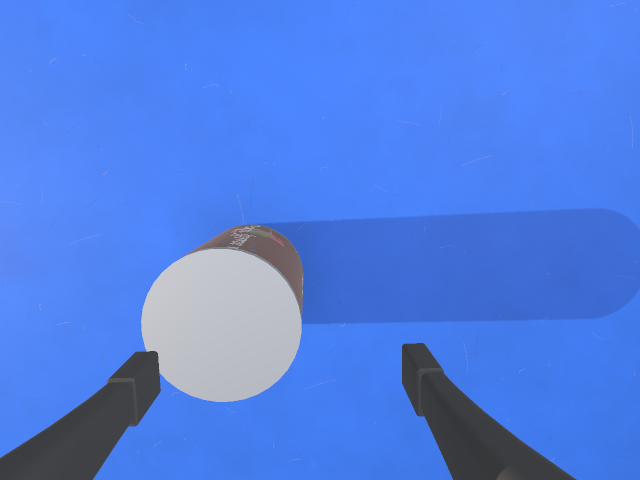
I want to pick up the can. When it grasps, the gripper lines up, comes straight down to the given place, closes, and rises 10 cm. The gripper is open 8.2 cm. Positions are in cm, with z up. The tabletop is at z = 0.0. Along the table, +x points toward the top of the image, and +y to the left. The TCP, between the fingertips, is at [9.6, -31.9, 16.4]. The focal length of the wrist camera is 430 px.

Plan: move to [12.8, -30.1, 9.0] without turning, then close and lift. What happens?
It slips out as the fingers close.

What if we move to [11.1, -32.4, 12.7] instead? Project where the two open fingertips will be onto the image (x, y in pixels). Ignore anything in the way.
[200, 297] and [395, 292]

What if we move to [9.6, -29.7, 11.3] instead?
[150, 322] and [331, 317]

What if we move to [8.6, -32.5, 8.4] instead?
[224, 322] and [380, 318]
